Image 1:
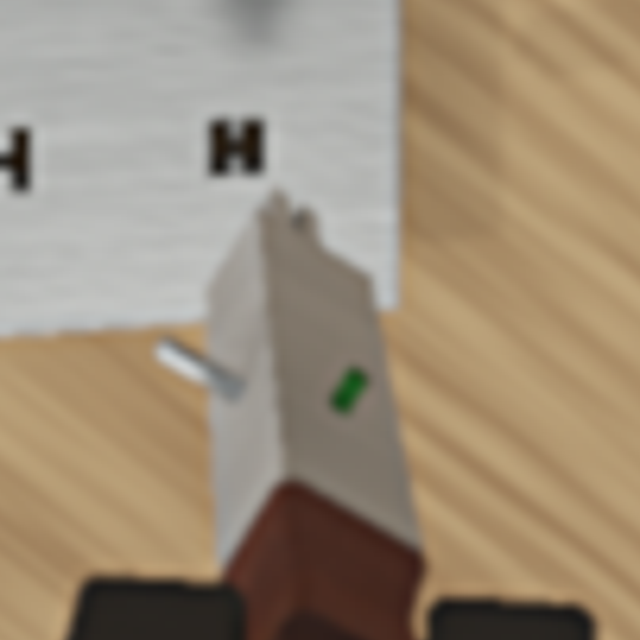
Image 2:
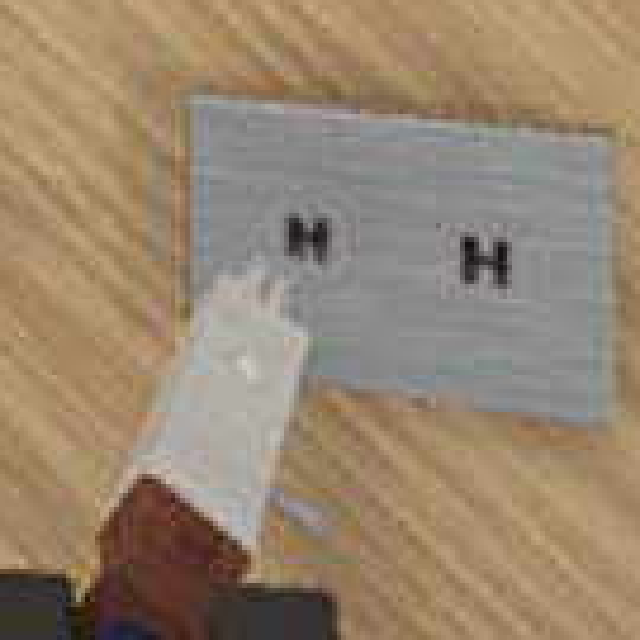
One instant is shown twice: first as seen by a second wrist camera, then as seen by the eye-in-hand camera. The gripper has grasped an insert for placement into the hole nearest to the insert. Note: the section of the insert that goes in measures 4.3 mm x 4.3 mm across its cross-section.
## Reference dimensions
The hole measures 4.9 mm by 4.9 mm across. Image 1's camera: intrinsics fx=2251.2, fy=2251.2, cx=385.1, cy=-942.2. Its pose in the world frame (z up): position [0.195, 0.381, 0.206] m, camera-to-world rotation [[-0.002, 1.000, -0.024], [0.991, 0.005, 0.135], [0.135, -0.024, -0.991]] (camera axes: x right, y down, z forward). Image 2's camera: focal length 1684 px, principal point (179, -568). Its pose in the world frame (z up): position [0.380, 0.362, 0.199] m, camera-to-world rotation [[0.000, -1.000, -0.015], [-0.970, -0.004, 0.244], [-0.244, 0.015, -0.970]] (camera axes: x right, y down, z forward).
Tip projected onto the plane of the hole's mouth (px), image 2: (283, 231)

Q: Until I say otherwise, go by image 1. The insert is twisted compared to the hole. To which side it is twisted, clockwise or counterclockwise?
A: Clockwise
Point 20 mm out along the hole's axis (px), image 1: (254, 264)
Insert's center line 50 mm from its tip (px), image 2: (157, 599)
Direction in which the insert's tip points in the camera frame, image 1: [-0.11, 0.02, 0.99]

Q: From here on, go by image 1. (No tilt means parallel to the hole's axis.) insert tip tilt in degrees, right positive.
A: 2

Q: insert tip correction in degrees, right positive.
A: -2

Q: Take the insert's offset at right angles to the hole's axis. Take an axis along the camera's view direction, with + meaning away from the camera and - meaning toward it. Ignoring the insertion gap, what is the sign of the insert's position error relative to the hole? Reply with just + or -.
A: +

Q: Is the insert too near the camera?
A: No
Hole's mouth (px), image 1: (236, 147)
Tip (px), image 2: (262, 283)
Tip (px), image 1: (281, 221)
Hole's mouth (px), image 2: (307, 239)
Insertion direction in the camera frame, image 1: [-0.13, 0.02, 0.99]
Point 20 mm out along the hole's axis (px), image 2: (274, 332)
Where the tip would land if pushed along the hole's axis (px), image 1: (268, 153)
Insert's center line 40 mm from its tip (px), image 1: (318, 534)

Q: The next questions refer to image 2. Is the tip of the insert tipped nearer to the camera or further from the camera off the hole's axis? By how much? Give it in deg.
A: Further, 1°
